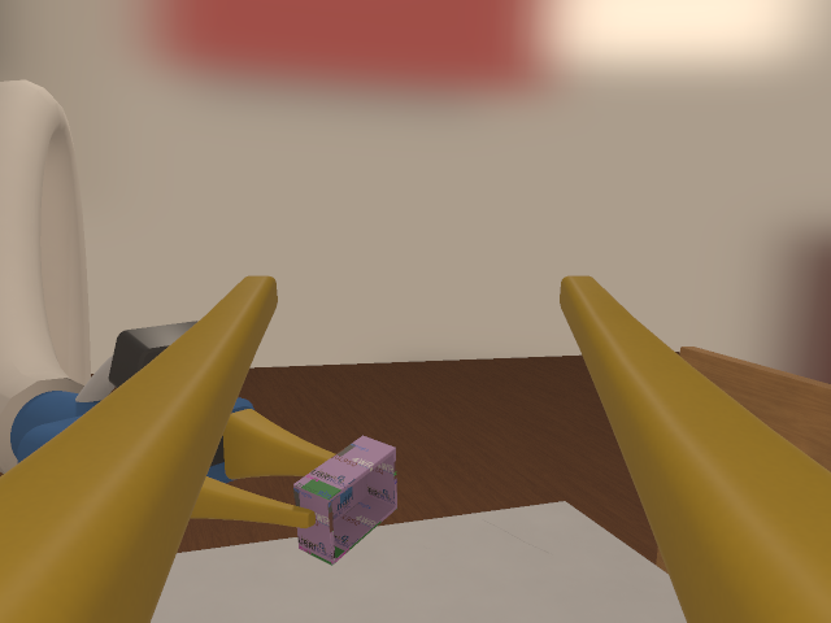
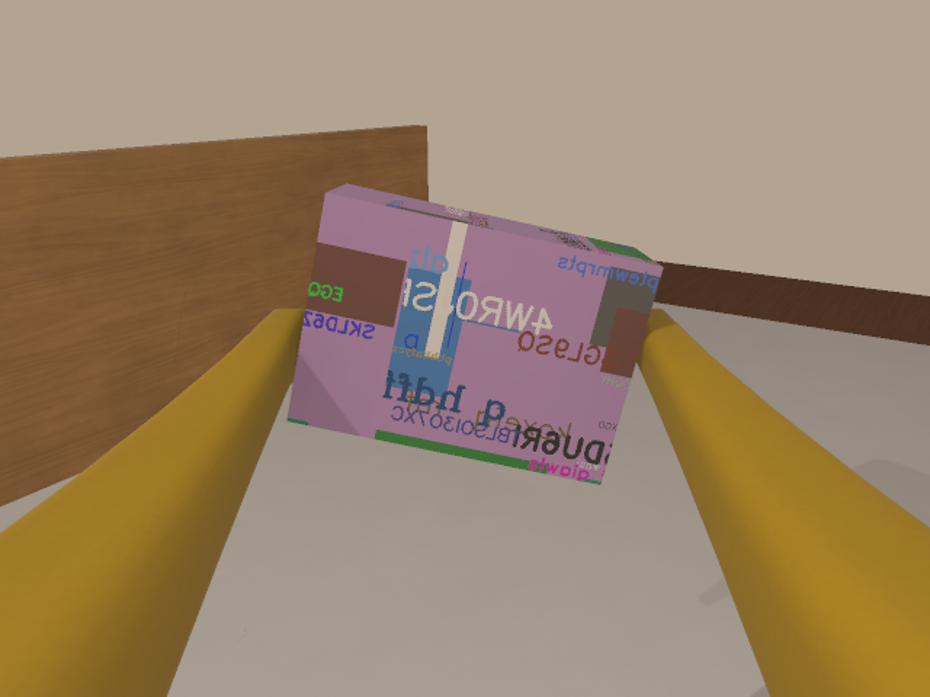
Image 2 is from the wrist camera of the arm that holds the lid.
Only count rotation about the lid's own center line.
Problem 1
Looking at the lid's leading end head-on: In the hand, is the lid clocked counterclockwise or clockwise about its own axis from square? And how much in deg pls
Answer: counterclockwise, 12°
